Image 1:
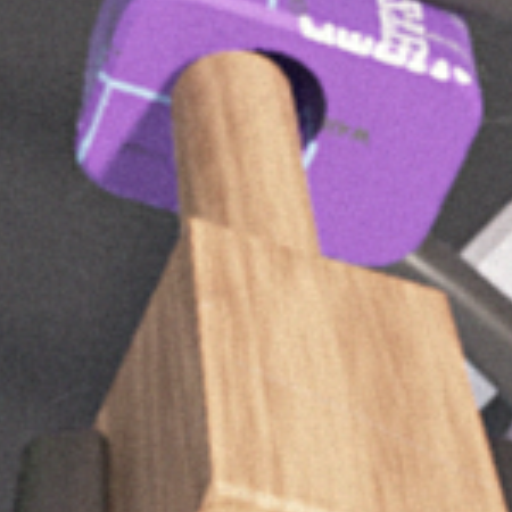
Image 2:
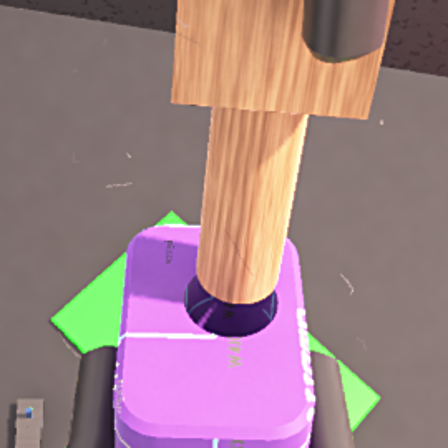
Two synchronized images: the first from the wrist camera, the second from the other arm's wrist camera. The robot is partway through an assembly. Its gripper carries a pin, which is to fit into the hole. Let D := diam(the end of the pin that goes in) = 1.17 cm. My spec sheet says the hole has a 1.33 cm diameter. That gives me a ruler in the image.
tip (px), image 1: (230, 103)
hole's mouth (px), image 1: (259, 107)
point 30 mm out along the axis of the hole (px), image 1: (261, 298)
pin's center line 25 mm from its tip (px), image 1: (251, 256)
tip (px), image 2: (237, 270)
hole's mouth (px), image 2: (230, 300)
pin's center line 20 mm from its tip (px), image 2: (251, 168)
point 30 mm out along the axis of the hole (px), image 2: (241, 131)
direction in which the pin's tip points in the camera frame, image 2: [-0.05, 0.79, 0.61]
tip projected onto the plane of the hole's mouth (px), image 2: (236, 282)
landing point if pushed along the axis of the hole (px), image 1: (230, 89)
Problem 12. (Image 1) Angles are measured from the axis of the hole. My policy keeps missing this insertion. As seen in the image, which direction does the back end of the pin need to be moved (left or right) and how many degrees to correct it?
Left, 5 degrees
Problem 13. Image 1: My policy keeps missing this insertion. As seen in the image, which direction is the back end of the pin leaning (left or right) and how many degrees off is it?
Right, 5 degrees
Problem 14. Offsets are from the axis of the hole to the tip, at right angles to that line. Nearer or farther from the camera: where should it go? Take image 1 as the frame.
farther
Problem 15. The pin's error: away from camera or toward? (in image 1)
Toward the camera.
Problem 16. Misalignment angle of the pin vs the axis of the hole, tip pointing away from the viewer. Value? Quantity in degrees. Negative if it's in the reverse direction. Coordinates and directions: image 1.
1
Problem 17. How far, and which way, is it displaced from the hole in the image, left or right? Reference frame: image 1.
2.8 mm left
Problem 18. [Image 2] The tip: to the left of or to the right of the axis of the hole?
right
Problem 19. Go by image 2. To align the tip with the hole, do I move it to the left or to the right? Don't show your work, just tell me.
left
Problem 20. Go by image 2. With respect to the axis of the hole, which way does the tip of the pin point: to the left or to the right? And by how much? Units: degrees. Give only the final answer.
3° left
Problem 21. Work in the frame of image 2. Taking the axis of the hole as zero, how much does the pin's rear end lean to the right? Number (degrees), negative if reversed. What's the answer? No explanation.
3
